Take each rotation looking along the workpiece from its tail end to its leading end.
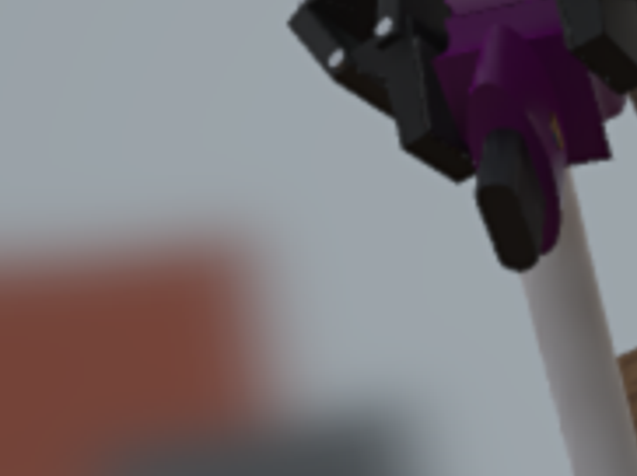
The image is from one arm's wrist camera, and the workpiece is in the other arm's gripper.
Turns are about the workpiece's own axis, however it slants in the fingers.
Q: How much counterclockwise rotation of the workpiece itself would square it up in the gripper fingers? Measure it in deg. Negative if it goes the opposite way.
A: -20
